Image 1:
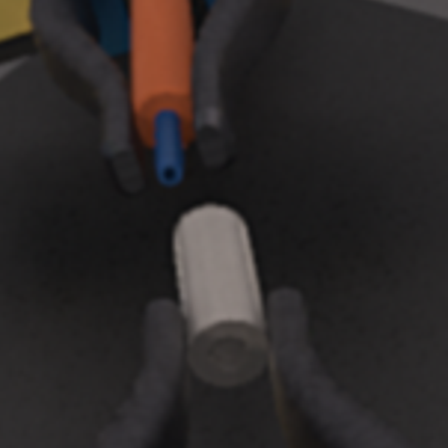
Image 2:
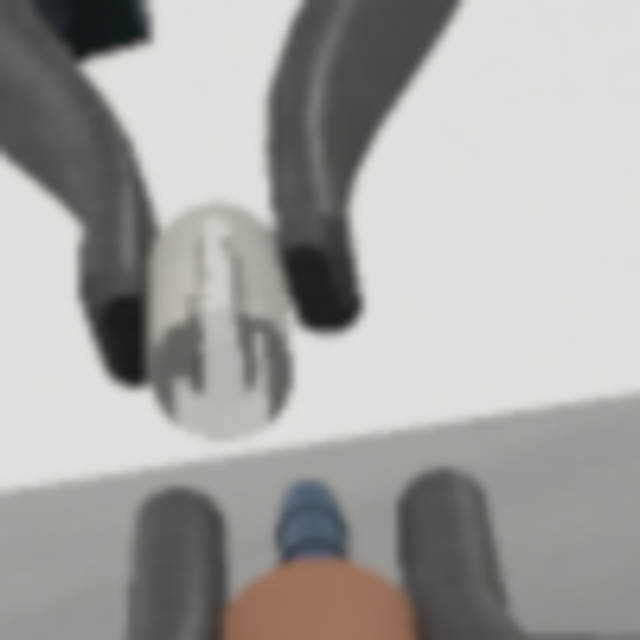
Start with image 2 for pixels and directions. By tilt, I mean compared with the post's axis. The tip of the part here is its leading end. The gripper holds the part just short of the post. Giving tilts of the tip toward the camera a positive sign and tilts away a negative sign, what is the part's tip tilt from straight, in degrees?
+3°
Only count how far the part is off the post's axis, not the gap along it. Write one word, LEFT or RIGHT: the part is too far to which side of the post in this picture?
LEFT
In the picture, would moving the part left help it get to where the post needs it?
No
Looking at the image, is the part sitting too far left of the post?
Yes
